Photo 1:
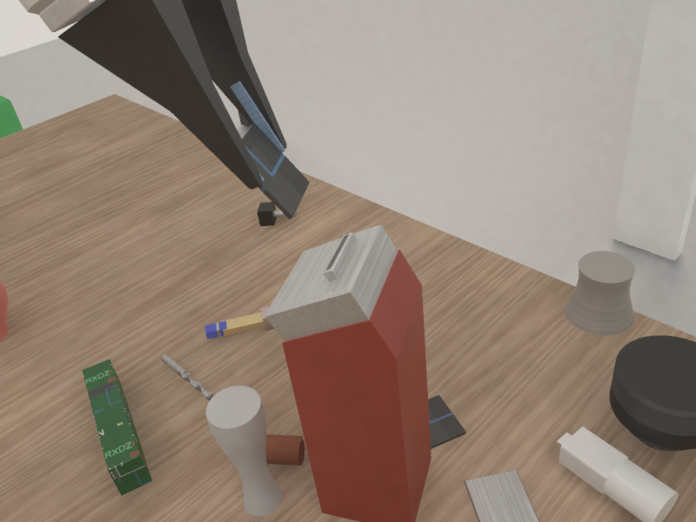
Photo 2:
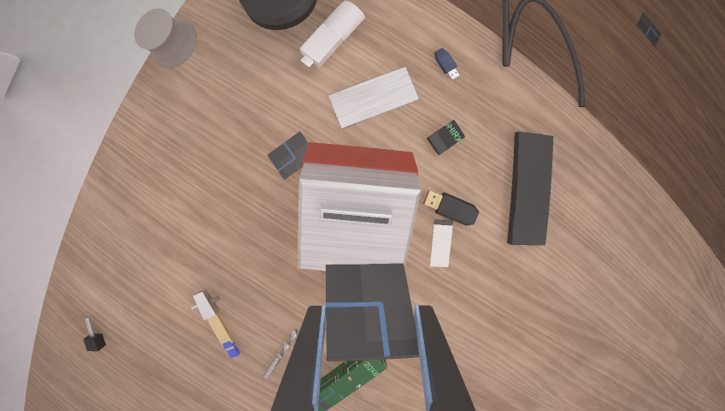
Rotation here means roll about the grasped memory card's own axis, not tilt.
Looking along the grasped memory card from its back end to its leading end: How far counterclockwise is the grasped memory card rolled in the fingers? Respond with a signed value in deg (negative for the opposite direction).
-3
